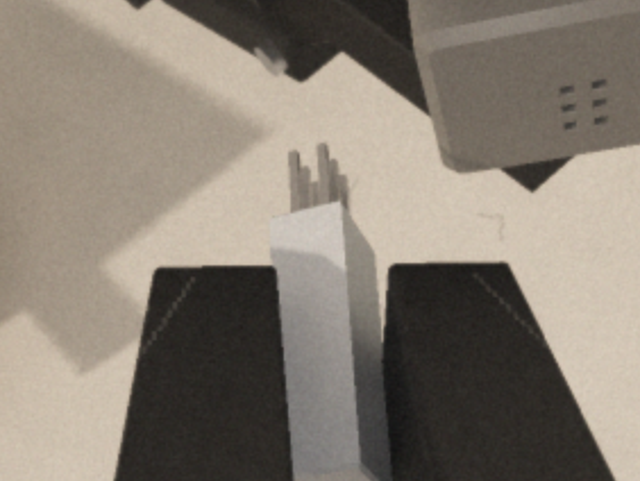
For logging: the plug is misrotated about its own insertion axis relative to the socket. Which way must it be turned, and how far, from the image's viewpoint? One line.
clockwise 8 degrees
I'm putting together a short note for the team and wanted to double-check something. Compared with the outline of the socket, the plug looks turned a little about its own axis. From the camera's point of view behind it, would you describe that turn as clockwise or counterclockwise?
Counterclockwise
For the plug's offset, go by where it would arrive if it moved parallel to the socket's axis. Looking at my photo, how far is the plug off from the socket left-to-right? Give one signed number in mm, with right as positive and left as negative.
-23 mm
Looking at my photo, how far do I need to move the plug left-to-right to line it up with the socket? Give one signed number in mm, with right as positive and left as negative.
+23 mm
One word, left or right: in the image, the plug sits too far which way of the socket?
left
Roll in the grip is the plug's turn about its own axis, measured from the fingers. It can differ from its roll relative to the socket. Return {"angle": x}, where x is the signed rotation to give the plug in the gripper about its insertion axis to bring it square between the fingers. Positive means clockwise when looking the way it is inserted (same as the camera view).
{"angle": 24}
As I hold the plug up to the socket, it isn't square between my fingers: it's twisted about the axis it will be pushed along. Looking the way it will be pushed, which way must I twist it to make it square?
Clockwise
